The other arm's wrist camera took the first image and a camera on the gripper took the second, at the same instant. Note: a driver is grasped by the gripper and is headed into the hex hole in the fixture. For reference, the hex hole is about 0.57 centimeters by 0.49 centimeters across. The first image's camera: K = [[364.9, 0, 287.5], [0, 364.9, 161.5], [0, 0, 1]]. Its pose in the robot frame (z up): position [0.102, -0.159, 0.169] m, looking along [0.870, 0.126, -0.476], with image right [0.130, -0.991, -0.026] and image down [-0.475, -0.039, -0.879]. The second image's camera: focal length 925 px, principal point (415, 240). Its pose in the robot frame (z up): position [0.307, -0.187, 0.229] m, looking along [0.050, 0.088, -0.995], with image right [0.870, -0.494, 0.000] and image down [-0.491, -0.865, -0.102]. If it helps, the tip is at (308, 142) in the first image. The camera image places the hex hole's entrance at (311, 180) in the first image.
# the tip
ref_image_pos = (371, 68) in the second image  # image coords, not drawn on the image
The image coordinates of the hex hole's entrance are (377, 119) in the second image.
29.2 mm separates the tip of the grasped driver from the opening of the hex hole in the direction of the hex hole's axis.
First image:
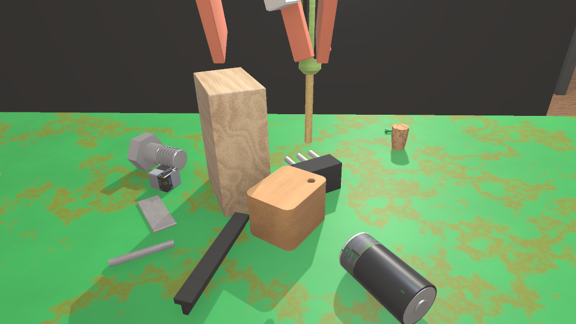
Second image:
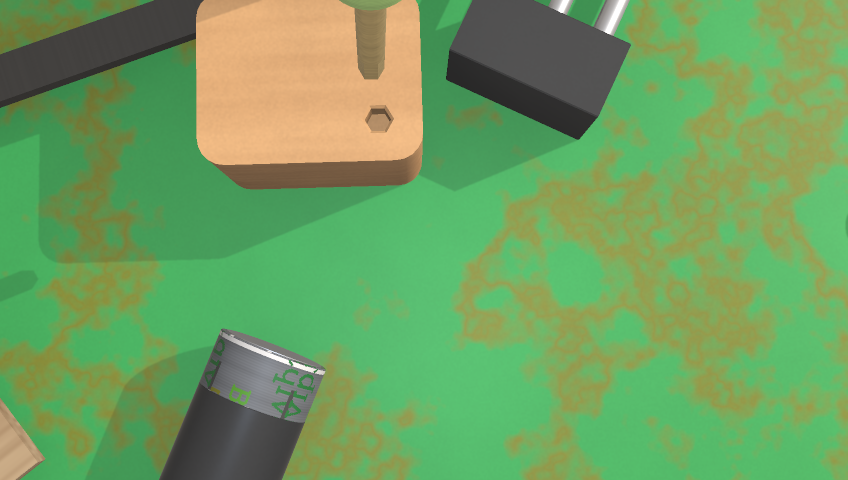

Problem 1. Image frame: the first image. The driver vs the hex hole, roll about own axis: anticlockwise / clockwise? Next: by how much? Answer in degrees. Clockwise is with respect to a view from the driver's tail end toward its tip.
2° clockwise

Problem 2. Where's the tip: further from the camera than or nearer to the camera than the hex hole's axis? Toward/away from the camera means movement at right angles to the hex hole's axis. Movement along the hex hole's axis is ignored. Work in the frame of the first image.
Further

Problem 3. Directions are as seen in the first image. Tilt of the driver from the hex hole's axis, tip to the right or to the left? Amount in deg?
1° left

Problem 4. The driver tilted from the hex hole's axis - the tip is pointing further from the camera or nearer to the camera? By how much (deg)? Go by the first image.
2° nearer
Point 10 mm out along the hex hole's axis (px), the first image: (311, 168)
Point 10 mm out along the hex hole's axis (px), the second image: (375, 107)
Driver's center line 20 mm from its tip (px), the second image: (370, 33)
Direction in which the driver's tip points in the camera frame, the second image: [-0.04, 0.11, 0.99]
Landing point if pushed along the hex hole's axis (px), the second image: (377, 107)
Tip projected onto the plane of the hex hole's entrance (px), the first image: (308, 179)

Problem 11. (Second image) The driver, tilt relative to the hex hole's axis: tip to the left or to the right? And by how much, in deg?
3° left

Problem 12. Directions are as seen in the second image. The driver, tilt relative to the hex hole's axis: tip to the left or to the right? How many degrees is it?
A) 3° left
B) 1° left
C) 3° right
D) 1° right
A
